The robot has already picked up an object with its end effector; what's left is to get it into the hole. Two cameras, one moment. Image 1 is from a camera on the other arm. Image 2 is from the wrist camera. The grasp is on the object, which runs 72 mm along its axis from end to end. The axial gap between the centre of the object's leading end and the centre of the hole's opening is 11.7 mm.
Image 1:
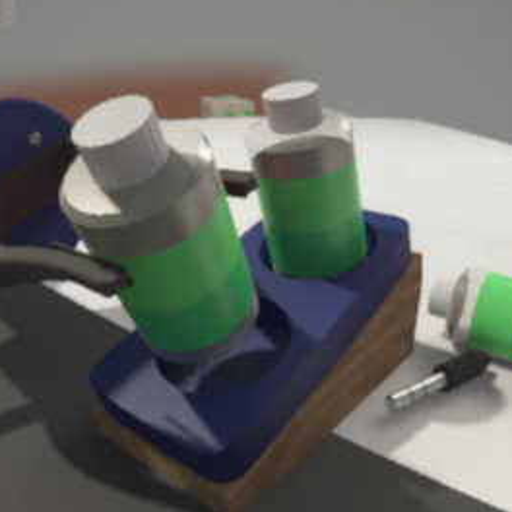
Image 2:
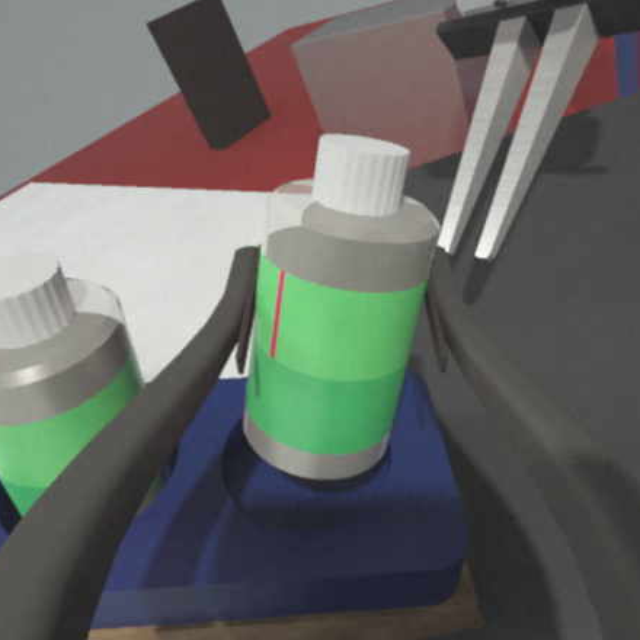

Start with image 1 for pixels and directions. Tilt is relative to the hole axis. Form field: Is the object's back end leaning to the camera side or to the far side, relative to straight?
The back end leans 14° to the camera side.
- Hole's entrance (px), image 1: (221, 338)
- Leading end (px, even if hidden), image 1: (200, 314)
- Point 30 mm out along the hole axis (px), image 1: (196, 263)
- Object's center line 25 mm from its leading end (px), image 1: (175, 262)
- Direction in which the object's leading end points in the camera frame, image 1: [0.20, 0.58, 0.79]
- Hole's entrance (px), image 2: (306, 450)
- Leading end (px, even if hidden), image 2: (315, 429)
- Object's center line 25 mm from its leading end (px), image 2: (330, 345)
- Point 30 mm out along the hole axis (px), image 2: (300, 369)
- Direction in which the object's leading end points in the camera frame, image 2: [-0.15, 0.91, 0.38]
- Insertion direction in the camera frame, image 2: [0.02, 0.84, 0.54]
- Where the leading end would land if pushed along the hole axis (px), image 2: (317, 458)
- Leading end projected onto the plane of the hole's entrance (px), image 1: (209, 341)
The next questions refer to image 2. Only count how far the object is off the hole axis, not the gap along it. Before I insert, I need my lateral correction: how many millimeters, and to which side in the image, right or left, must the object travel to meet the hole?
3 mm, left
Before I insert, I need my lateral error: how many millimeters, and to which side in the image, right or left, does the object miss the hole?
3 mm, right
